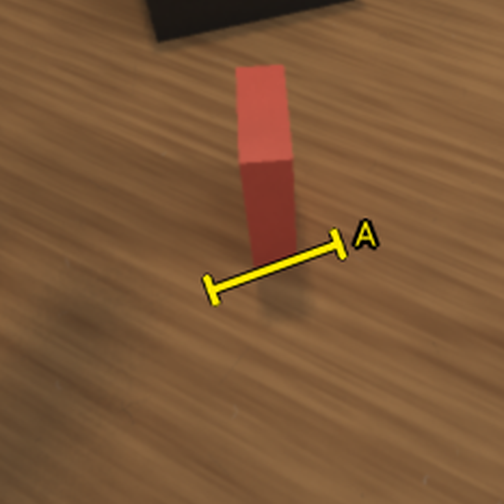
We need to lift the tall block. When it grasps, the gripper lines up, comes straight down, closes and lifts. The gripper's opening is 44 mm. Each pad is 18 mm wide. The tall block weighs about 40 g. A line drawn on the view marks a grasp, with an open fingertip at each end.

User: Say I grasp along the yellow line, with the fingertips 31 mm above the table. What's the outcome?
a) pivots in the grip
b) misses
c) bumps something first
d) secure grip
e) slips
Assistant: b
